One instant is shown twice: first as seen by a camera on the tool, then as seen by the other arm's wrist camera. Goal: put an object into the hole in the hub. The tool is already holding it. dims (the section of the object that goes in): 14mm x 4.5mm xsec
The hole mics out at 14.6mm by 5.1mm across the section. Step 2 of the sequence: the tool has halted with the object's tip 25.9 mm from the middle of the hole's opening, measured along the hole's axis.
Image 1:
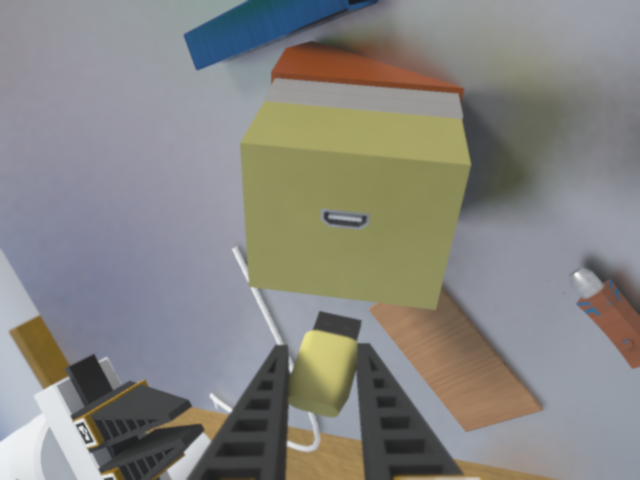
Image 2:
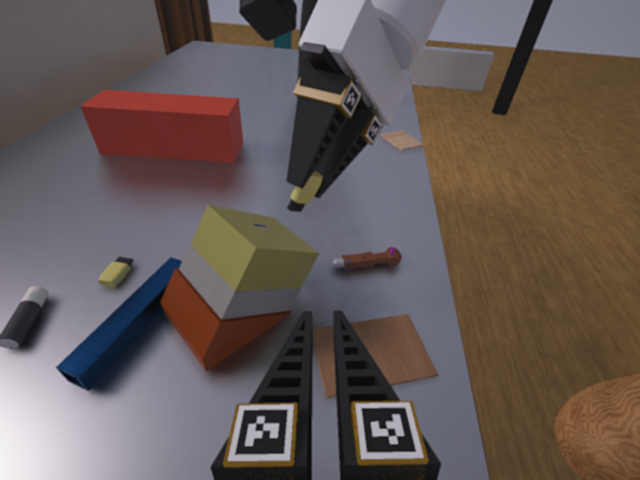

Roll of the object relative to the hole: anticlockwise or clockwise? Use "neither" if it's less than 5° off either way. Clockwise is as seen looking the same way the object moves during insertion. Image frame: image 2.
neither
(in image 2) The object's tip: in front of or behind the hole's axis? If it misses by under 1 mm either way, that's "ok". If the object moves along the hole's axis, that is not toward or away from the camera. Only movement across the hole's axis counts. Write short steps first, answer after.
Image 2: leading end at (294, 210), hole at (261, 226)
Image 1: leading end at (340, 319), hole at (344, 219)
Let g be the gap along the axis, d the offset away from image 2's camera, and s the offset to the right in image 2
s ≈ 17.5 mm
In image 2 it looks 21.4 mm out along the axis: 0.96 g + 0.28 d - 0.01 s = 21.4
In image 1 it looks 31.8 mm out along the axis: 0.57 g - 0.58 d + 0.58 s = 31.8
Solving: g = 25.9 mm, d = -11.8 mm
Final answer: in front
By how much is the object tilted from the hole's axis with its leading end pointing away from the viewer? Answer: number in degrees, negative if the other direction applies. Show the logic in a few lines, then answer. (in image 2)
If it were straight, the object would be seen about 79° from end-on
It's seen about 67° from end-on
Its back end leans 79 - 67 = 12° toward the viewer, so its leading end points away from the viewer
Final answer: 12
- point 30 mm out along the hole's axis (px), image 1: (334, 277)
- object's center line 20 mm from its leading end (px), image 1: (323, 372)
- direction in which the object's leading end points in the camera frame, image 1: [0.28, -0.69, 0.67]
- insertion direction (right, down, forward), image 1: [0.14, -0.60, 0.79]
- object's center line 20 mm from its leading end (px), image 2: (307, 187)
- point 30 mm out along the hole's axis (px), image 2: (277, 192)
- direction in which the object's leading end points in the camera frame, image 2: [-0.47, 0.77, 0.43]
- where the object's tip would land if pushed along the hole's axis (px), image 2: (279, 240)
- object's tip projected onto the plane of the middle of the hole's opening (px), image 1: (347, 267)
